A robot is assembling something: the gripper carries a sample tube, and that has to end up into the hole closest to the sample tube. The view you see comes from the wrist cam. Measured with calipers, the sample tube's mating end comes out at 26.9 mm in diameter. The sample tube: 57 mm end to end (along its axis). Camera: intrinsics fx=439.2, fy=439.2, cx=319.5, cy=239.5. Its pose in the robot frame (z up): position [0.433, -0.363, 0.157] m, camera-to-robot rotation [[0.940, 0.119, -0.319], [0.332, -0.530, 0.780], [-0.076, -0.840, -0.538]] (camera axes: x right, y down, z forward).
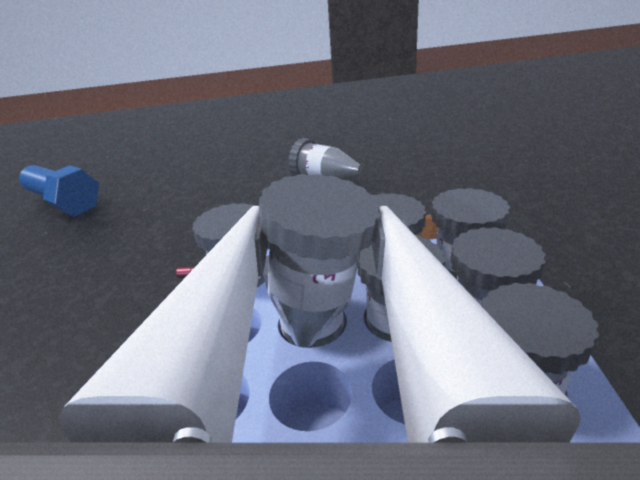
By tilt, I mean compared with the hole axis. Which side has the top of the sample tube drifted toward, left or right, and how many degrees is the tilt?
Right, 10°
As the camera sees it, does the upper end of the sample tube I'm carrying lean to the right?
Yes
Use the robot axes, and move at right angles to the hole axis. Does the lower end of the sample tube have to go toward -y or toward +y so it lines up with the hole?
-y
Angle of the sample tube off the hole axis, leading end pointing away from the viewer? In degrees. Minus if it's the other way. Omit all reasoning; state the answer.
4
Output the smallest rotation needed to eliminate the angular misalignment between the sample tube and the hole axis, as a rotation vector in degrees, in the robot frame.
[1, -11, 0]
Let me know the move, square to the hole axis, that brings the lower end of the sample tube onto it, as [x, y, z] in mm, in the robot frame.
[3.6, -7.5, 0.0]
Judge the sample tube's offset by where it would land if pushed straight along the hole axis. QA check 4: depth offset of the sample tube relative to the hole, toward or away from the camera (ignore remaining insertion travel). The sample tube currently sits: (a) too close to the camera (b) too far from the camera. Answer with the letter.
b
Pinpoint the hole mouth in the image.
(310, 393)
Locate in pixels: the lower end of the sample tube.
(303, 340)
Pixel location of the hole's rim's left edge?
(268, 400)
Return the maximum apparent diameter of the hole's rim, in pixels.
83 px
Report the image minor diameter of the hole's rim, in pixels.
69 px
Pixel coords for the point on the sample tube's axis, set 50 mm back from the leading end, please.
(318, 223)
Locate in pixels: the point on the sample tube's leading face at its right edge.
(313, 340)
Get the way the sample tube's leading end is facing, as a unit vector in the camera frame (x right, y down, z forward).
[-0.10, 0.81, 0.58]
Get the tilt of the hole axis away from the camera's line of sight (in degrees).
38°
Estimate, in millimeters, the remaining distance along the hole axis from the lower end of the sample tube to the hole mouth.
18.2 mm
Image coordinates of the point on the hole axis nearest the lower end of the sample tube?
(305, 358)
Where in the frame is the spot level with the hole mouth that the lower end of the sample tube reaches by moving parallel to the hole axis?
(308, 375)
